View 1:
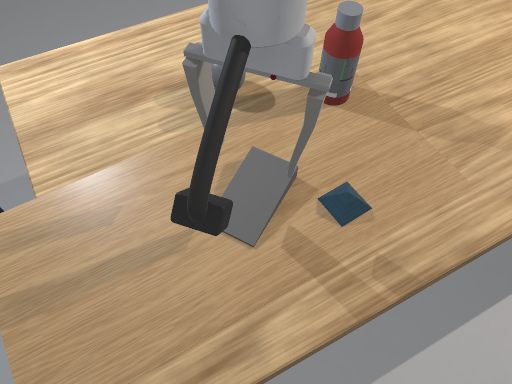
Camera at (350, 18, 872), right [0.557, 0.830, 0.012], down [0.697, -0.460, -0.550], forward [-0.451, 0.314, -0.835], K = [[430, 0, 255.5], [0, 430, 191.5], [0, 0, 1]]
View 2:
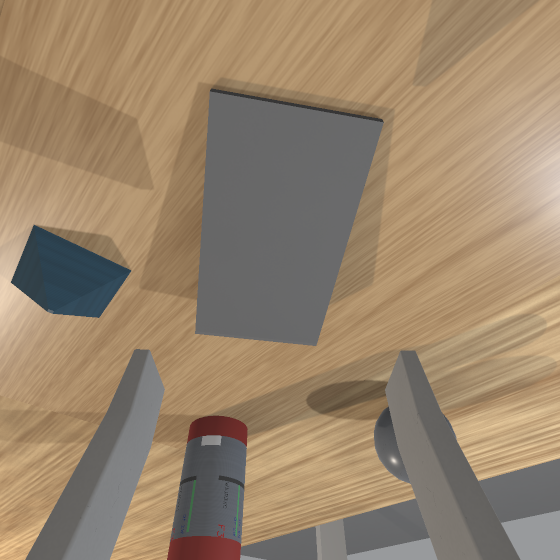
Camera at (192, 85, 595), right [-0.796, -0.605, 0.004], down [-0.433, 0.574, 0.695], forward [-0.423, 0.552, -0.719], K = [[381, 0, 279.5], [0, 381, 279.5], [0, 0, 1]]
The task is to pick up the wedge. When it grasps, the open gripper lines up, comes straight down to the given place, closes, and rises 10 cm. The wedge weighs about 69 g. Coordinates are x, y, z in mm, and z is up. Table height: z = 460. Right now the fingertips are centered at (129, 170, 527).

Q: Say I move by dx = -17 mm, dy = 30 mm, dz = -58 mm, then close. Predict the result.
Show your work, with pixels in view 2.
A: Open fingertips: (191, 307) and (343, 307)
Their height above the table: 9 mm
Way in: clear.
The fingers overlap it by 12 mm from their tips.
Width at the pads: 61 mm
Once gripped, the pads press on it head-on.
Weight: about 69 g
Center of mass: (269, 261), 31 mm horizontally from the middle of where it's gripped
The pads can hold that.
Answer: It's held firmly, and lifts cleanly.
